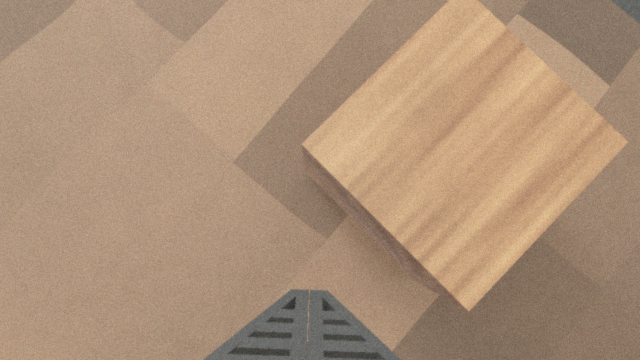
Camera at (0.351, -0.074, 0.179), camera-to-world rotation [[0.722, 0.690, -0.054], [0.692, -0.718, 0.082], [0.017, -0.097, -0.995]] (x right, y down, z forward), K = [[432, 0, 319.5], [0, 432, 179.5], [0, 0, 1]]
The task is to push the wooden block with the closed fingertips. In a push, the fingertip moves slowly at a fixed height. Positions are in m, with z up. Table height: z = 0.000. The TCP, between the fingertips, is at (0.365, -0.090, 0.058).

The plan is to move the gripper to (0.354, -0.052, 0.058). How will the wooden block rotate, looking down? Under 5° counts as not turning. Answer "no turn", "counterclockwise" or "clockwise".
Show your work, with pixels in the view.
The push goes from (309, 299) to (375, 174).
In the view, it goes mostly up.
The center of mass is at (433, 159). Projected to the push's height, it's at (458, 146).
The push's line passes left of the center of mass.
Pushing up, left of the center of mass, turns it clockwise.
Answer: clockwise

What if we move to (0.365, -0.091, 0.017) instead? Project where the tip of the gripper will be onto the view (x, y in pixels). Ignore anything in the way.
(308, 282)

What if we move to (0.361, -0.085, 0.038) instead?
(312, 269)

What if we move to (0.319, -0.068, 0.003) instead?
(267, 158)

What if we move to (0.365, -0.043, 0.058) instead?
(424, 176)

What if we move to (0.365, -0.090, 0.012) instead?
(310, 277)

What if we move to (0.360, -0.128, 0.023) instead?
(224, 352)

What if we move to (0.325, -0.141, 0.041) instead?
(103, 321)
